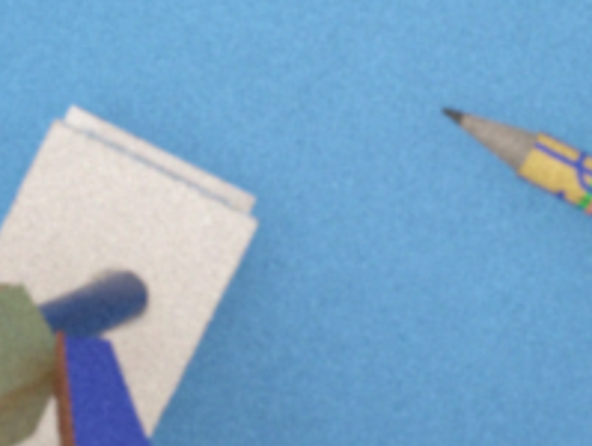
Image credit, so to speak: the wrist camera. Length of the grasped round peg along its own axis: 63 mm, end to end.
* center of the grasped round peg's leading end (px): (125, 295)
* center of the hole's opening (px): (116, 301)
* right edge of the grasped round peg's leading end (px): (149, 297)
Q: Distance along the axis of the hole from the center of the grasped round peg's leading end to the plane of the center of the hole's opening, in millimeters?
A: Hard to tell when looking along the axis: roughly 0 to 12 mm. A look from the side would settle it.
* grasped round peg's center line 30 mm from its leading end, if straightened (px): (110, 340)
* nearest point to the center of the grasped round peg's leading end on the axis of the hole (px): (112, 314)
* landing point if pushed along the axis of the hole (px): (129, 283)
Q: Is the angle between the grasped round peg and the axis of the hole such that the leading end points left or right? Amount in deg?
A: right, 20 deg
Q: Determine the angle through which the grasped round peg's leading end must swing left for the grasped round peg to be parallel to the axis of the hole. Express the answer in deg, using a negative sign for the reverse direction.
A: 20
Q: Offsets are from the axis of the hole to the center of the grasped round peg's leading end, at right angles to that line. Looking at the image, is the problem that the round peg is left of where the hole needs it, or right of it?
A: It's right of it.
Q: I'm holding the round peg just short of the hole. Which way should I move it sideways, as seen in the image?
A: Left.
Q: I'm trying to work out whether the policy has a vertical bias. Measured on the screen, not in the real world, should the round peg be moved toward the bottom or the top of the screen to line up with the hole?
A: Bottom
